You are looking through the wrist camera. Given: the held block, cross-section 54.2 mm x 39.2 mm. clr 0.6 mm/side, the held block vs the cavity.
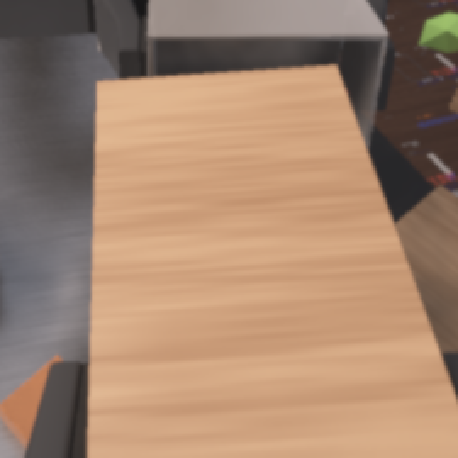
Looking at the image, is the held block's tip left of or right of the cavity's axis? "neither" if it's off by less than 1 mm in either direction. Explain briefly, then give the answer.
Leading end at (215, 127), cavity at (262, 110)
Gap along the axis ≈ 7.4 mm
Pushed straight in, it lands at (213, 111)
Its miss has a component of 48.0 px left
Scale that way ≈ 3.92 px/mm
Offset = 48.0 / 3.92 = 12.2 mm
So: Left
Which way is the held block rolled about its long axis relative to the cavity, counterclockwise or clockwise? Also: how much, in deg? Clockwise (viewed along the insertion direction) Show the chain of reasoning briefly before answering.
Across its leading end, its midline runs from (108, 135) to (321, 120)
Matched to the cavity, that would run from (108, 132) to (321, 123)
So it's rolled about 2° counterclockwise
So: 2 degrees counterclockwise
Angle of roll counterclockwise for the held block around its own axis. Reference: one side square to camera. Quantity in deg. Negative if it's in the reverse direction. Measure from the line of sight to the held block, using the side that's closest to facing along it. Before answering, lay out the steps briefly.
Across its leading end, its midline runs from (108, 135) to (321, 120)
Square to the camera, that would run from (110, 142) to (322, 112)
So it's rolled about 6° clockwise
So: -6
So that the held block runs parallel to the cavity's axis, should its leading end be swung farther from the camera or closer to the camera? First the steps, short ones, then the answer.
If it were straight, the held block would be seen about 35° from end-on
It's seen about 50° from end-on
Its back end leans 50 - 35 = 15° farther from the camera, so its leading end points closer to the camera
So: Farther
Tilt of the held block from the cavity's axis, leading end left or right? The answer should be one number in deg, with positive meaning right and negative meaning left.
-1
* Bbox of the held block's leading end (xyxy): [100, 65, 331, 181]
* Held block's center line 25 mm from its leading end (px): (228, 214)
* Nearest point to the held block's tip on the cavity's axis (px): (265, 126)
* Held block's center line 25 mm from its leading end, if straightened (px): (223, 194)
